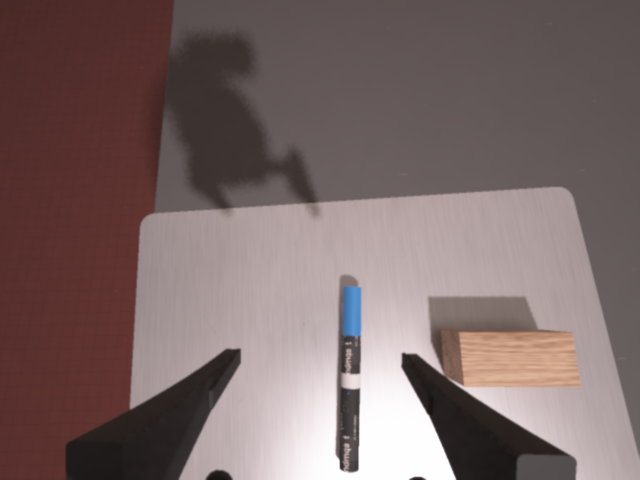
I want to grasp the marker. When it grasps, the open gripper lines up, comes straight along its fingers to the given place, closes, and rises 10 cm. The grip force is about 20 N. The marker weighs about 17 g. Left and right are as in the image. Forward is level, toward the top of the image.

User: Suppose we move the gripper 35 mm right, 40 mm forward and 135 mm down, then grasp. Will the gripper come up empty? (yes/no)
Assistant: no

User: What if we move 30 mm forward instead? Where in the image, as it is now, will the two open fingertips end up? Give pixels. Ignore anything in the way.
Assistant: (244, 287) and (397, 291)

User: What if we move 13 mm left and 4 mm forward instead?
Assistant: (211, 346) and (370, 350)

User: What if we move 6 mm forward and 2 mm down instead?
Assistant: (242, 341) and (399, 345)
